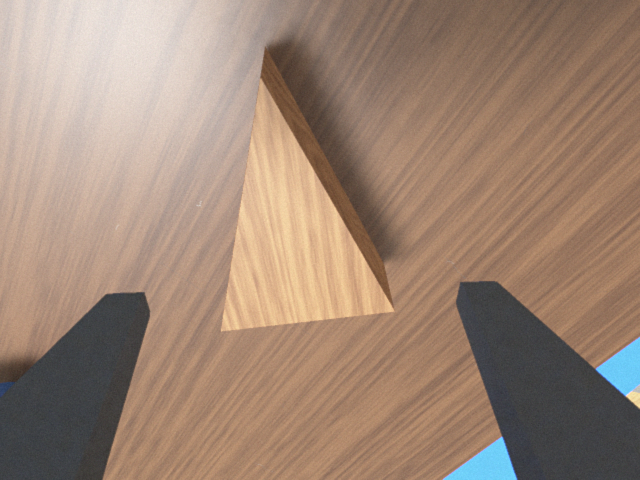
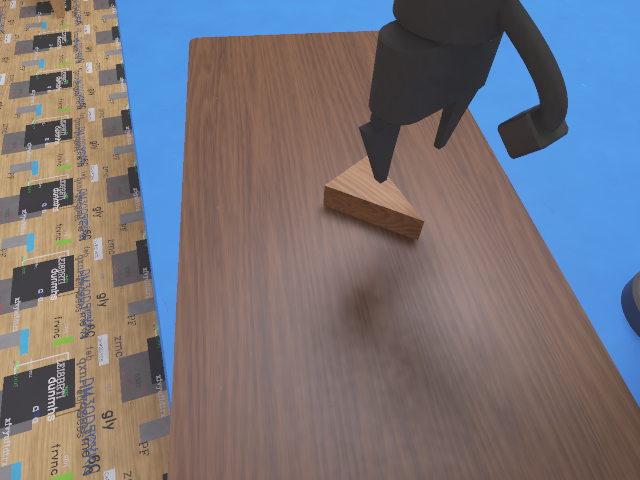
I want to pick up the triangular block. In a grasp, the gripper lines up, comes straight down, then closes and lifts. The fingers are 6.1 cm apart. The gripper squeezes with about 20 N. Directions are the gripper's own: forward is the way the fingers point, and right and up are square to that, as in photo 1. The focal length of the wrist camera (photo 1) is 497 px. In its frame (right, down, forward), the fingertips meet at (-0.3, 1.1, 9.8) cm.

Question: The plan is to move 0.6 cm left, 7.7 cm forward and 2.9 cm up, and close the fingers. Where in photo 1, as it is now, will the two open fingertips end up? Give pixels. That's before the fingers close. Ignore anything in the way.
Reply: (166, 35) and (382, 32)

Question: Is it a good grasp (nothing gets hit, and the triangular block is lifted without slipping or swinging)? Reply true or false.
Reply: false
